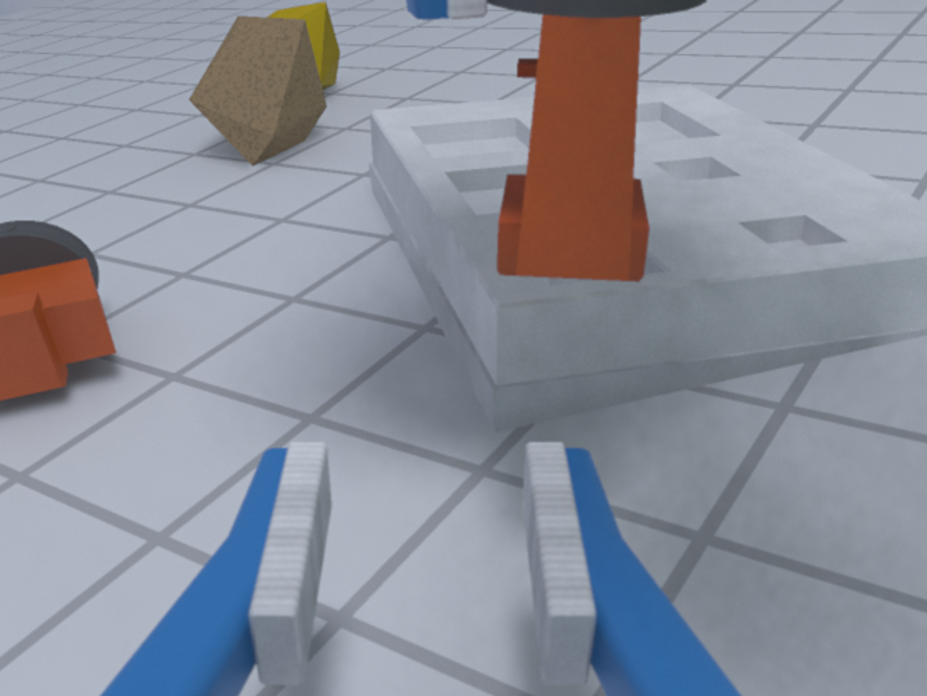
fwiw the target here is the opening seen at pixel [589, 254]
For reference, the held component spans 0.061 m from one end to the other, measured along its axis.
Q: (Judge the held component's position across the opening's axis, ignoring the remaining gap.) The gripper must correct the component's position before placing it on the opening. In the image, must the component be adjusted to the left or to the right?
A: To the right

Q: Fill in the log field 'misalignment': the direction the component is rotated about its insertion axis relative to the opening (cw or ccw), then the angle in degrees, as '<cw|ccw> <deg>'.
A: cw 20

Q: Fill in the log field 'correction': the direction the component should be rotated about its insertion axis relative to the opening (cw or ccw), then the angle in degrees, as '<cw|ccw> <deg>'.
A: ccw 20

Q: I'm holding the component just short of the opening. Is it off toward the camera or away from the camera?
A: It's off toward the camera.

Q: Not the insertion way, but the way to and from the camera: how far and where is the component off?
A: 63.6 mm too close to the camera
